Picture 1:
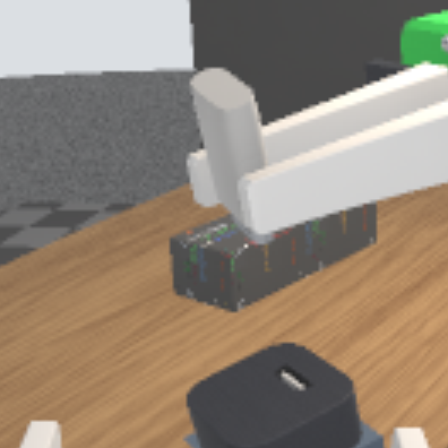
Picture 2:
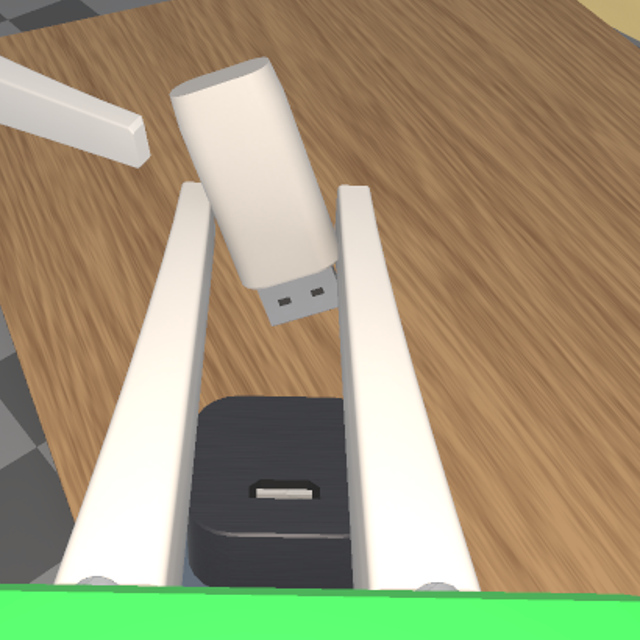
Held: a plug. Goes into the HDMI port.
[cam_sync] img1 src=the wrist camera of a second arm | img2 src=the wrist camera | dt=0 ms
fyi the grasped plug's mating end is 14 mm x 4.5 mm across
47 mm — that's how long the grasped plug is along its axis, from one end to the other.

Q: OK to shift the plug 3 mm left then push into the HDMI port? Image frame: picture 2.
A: No. Swing the plug's back end 20.7 degrees right and 7.6 degrees toward the camera, pivoting on its tip. Then make that move, and slide it straight in.
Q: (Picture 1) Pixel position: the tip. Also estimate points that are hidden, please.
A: (251, 229)
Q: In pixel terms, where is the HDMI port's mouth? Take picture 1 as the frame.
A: (292, 378)
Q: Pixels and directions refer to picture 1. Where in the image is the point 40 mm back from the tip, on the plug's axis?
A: (226, 110)
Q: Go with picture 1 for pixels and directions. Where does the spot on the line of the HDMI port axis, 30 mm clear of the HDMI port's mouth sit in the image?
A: (270, 285)
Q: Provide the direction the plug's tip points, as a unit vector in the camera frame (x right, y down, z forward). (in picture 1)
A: [0.16, 0.53, 0.83]
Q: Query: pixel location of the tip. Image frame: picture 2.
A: (308, 310)
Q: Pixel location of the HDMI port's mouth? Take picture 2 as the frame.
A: (284, 489)
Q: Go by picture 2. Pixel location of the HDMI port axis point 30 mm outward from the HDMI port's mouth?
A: (288, 375)
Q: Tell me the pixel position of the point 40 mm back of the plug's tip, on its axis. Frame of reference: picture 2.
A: (232, 112)
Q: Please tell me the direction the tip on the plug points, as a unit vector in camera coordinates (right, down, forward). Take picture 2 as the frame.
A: [0.33, 0.88, 0.34]
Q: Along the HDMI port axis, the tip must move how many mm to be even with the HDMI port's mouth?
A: 46 mm
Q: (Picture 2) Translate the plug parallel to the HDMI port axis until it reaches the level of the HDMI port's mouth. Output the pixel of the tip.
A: (301, 490)
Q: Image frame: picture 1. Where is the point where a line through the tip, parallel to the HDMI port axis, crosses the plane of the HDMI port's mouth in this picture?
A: (286, 373)
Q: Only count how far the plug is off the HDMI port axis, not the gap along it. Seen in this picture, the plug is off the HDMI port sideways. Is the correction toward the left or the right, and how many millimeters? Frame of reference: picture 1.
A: Toward the right, 1 mm
